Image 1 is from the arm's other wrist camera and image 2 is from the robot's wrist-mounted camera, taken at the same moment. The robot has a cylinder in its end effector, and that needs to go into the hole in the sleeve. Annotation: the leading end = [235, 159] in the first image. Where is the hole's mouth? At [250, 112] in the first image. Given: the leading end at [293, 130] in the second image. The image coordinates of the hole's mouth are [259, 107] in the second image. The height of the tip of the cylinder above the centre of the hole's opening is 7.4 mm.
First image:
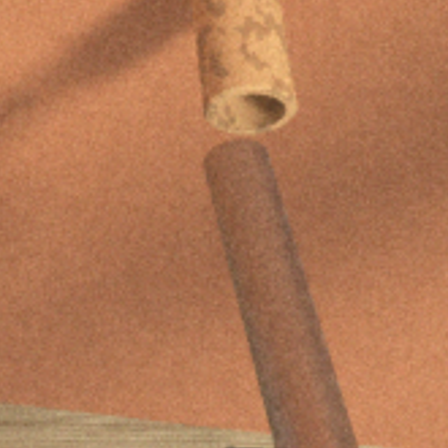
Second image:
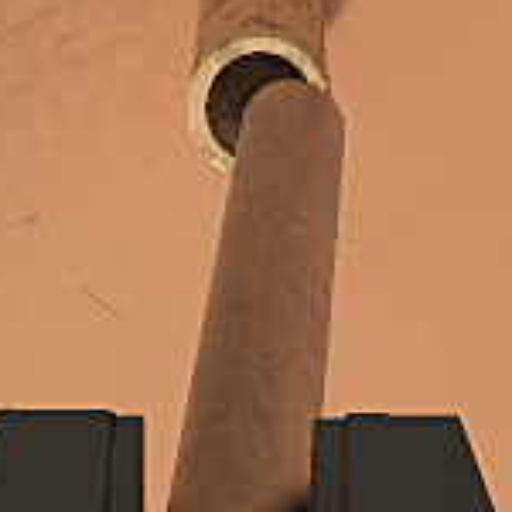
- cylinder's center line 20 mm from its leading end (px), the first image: [271, 288]
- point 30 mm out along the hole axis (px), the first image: [279, 319]
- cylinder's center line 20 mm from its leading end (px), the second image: [275, 261]
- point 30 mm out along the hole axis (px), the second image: [260, 243]
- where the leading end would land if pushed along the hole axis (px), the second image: [291, 101]
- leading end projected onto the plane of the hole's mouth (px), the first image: [229, 113]

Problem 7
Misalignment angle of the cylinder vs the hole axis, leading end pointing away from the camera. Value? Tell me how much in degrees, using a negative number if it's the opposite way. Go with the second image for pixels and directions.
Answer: -8

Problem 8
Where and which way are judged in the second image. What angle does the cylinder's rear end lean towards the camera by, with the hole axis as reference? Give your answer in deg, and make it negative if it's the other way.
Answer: -8

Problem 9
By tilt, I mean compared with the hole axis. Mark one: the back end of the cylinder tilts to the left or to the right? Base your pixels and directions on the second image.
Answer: left

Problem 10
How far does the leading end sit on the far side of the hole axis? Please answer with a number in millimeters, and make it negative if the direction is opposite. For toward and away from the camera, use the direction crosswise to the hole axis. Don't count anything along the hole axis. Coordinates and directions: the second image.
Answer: 0

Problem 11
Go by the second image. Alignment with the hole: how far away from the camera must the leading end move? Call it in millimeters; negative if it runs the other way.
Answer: 0
